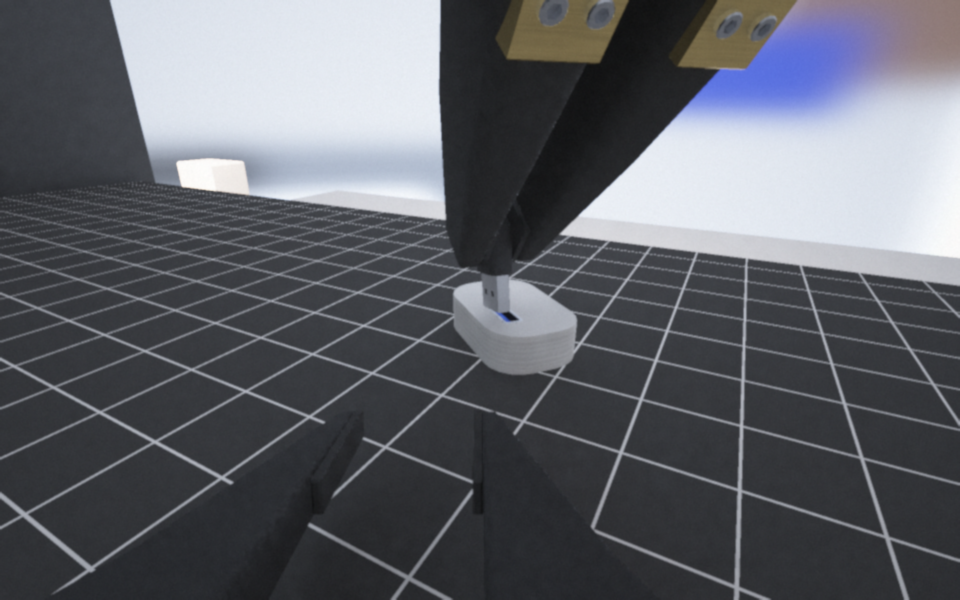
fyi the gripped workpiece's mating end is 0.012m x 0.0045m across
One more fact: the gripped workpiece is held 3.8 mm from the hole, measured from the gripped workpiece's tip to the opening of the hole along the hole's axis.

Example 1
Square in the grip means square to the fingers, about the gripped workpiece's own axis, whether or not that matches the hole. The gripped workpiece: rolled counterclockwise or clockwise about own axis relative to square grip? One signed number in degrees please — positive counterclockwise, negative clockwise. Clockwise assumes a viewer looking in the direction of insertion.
0
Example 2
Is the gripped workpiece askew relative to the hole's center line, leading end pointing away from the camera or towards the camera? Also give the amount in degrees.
towards, 10 deg
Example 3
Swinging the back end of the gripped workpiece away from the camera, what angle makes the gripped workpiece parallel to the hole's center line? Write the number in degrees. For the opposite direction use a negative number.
-10
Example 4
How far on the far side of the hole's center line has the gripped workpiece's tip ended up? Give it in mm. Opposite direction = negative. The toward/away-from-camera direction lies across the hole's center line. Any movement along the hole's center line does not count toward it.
-4
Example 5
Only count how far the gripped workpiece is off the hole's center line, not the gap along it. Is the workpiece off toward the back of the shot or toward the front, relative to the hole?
Toward the front
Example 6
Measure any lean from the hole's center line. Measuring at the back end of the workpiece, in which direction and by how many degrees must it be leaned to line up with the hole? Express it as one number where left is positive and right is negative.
-4°
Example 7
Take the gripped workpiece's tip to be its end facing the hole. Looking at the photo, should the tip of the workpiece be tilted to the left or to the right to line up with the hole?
To the left.
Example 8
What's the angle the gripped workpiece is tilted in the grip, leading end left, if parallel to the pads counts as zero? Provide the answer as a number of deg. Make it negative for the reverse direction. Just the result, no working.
1
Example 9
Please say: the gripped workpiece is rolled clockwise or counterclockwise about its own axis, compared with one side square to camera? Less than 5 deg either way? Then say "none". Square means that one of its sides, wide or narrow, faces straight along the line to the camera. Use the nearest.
counterclockwise
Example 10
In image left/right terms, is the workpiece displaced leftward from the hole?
Yes
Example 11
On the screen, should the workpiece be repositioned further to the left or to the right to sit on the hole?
It should be repositioned further to the right.
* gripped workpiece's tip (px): x=496, y=308
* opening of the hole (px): x=505, y=314
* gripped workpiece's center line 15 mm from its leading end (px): x=494, y=263
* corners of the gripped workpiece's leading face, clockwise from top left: x=483, y=306, x=495, y=304, x=510, y=311, x=497, y=313
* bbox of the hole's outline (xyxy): [491, 306, 519, 322]
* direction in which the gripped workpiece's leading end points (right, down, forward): [0.06, 0.98, 0.20]
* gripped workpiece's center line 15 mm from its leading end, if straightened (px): x=497, y=265
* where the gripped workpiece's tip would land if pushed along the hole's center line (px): x=496, y=319
